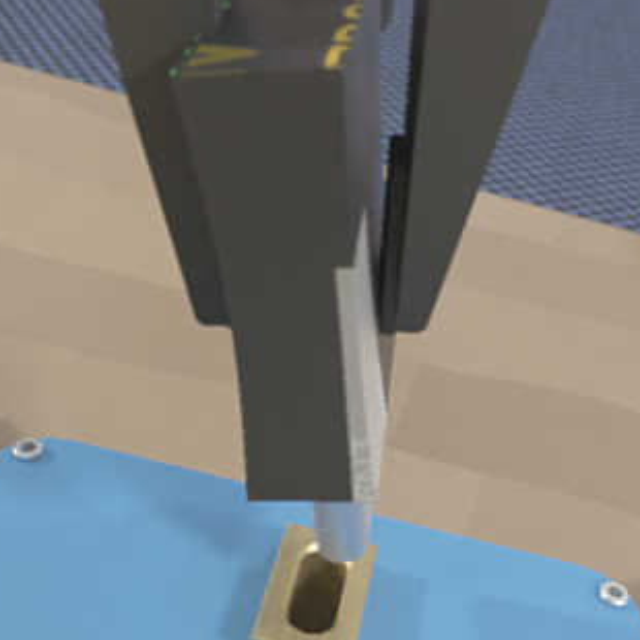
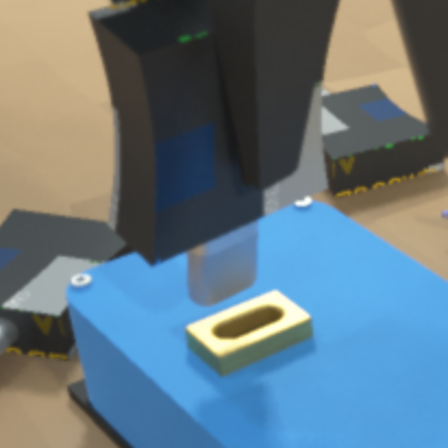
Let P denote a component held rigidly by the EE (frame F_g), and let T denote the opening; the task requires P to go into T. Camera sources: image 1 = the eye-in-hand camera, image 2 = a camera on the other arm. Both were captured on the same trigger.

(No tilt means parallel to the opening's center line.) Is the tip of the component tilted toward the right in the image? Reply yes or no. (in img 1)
yes
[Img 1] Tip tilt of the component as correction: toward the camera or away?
As correction, the tip should be tilted 1.6° away from the camera.
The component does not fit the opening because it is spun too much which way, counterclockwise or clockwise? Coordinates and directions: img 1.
counterclockwise
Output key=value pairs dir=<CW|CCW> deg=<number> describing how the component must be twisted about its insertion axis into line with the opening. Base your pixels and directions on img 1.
dir=CW deg=4.4
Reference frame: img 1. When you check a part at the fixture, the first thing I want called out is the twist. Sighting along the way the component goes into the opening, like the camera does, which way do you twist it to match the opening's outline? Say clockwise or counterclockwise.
clockwise
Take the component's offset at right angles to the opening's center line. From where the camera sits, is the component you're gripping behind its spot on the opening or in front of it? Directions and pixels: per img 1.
Behind
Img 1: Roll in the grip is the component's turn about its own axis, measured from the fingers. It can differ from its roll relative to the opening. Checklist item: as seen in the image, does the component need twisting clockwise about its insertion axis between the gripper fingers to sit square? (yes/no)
No
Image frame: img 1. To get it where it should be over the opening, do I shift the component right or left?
left
